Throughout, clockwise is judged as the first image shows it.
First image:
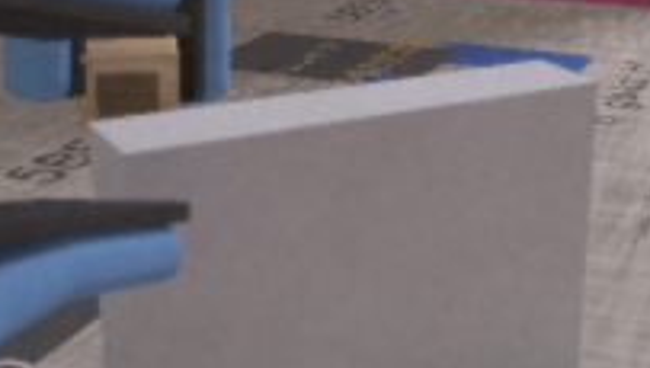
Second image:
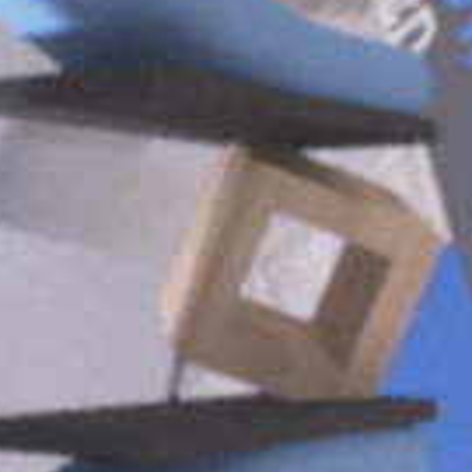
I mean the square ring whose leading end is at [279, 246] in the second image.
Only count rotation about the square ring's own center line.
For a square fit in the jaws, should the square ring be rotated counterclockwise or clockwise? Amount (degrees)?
20.2° clockwise
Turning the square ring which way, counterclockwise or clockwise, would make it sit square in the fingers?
Clockwise
